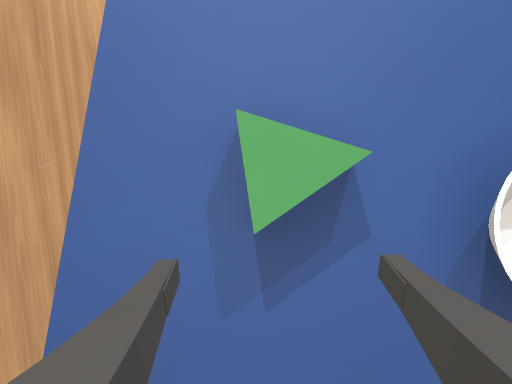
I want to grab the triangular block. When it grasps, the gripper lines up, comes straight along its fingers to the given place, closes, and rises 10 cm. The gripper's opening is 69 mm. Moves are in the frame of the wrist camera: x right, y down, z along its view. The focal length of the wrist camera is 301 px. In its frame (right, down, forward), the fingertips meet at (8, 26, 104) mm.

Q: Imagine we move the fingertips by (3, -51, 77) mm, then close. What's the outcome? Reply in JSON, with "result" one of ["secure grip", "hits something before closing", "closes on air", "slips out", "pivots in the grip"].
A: {"result": "hits something before closing"}

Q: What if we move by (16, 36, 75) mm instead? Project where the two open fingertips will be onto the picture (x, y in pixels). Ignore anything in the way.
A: (237, 296) and (353, 293)

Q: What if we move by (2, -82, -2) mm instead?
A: (182, 28) and (385, 27)
